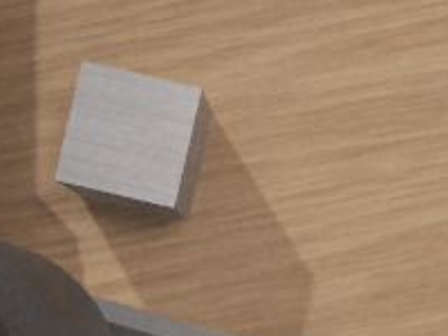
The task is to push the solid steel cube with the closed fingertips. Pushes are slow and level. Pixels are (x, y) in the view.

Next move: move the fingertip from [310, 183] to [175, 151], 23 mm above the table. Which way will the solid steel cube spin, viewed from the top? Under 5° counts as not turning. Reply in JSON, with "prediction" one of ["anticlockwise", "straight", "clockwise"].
{"prediction": "straight"}
